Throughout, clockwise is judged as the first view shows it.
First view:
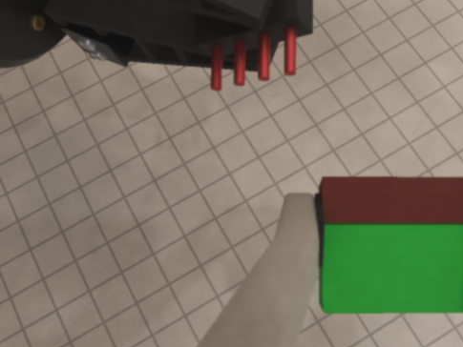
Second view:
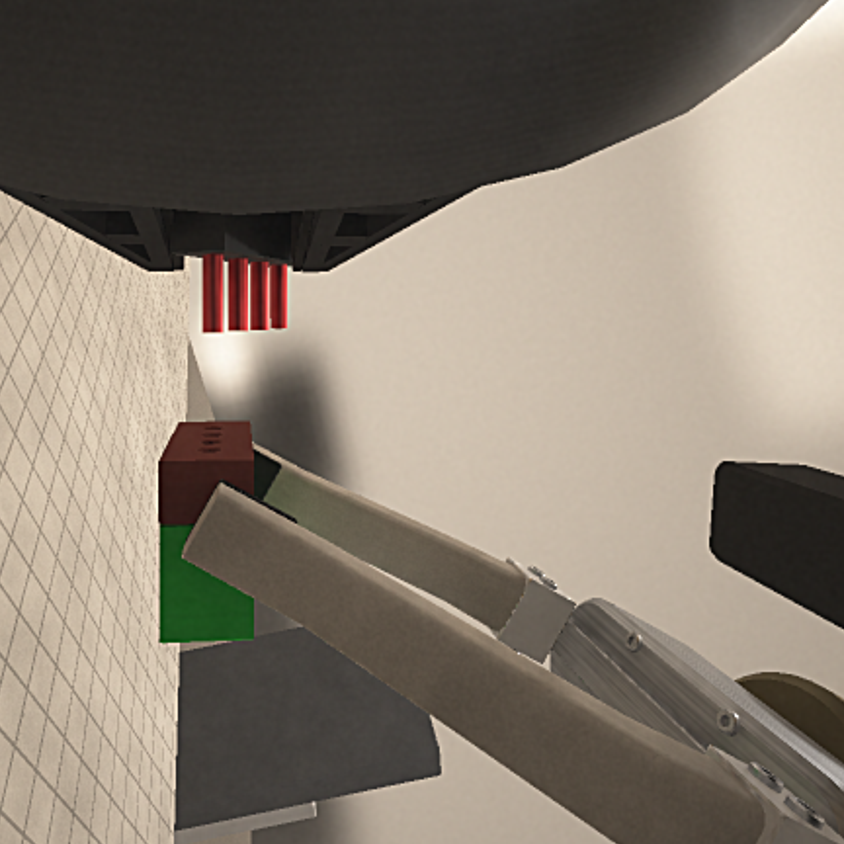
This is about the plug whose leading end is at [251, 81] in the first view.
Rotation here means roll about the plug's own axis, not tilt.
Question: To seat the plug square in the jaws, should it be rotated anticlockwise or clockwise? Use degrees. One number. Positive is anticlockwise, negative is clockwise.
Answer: -28
